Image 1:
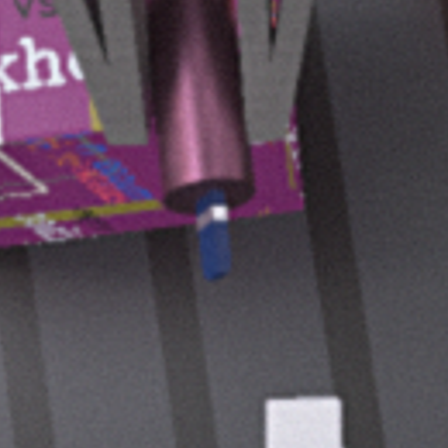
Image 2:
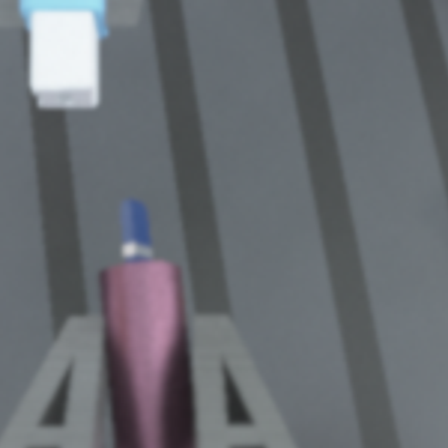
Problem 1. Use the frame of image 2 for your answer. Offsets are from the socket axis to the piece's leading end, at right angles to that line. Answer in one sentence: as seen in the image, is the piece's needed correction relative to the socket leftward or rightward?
Its needed correction is leftward.

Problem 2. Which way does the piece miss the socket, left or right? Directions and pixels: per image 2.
right

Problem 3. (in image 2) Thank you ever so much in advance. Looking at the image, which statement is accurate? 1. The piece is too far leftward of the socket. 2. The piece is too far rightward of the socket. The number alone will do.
2

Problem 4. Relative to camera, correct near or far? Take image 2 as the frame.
Far

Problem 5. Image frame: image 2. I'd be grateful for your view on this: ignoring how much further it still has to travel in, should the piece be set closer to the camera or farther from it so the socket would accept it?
farther

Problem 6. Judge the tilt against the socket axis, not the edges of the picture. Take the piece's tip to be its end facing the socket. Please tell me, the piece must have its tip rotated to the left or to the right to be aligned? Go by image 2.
To the right.

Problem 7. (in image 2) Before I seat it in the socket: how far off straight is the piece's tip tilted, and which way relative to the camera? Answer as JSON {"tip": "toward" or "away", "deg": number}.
{"tip": "away", "deg": 6.7}

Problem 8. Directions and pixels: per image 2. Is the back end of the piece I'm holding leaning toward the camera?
Yes.
